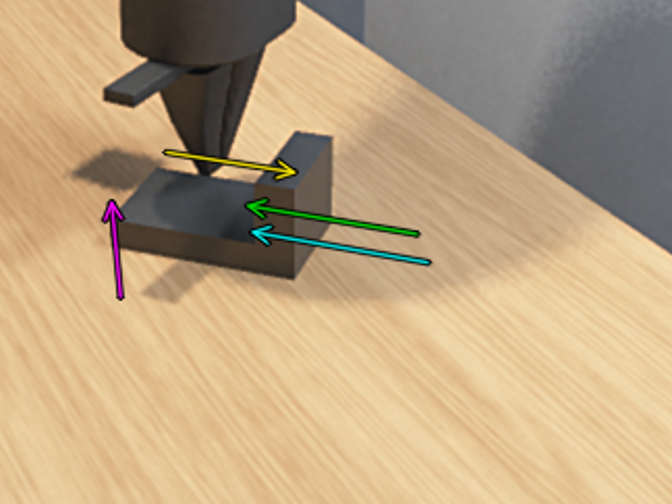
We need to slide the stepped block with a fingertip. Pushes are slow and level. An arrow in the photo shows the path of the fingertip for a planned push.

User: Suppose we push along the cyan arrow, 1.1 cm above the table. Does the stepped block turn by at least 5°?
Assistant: Yes.
